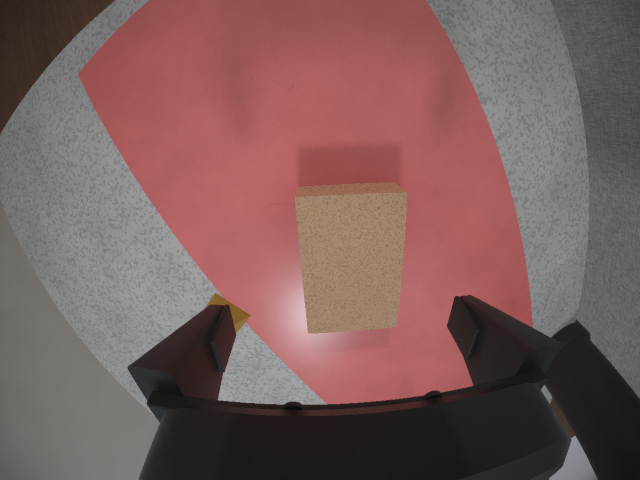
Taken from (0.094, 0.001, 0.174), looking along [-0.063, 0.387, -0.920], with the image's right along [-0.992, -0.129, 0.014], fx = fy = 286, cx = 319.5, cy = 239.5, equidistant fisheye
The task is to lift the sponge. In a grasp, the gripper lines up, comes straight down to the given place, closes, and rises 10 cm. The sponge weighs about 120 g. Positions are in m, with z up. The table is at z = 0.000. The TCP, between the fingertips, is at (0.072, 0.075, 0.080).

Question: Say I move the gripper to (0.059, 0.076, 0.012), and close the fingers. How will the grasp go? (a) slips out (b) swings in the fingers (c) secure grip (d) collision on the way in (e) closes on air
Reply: c

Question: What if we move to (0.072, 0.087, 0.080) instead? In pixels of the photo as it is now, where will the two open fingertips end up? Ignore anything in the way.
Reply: (234, 338) and (440, 330)

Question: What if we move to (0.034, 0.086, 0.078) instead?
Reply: (318, 345) and (499, 326)

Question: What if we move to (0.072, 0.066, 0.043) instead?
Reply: (250, 262) and (428, 256)
